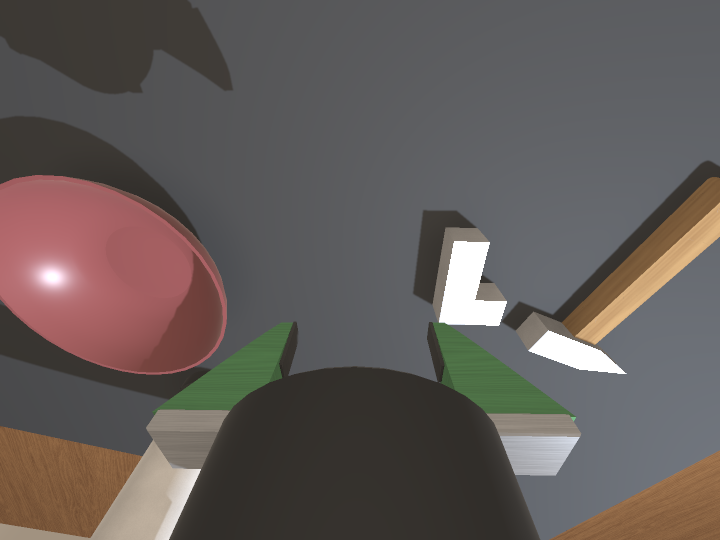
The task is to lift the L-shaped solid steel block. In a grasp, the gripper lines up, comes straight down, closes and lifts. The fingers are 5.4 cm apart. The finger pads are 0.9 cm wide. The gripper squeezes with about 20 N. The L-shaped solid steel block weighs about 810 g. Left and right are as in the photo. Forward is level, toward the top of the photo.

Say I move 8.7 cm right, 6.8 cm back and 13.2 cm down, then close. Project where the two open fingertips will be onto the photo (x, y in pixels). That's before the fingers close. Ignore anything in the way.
[429, 290] and [488, 290]

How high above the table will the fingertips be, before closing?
2.4 cm

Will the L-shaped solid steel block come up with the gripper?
Yes

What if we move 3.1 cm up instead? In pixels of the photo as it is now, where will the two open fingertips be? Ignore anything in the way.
[277, 394] and [444, 396]

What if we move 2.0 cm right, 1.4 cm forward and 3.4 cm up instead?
[336, 374] and [524, 375]

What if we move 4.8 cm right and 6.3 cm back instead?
[401, 423] and [505, 424]

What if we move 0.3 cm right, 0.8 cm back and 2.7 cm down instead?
[316, 305] and [422, 305]
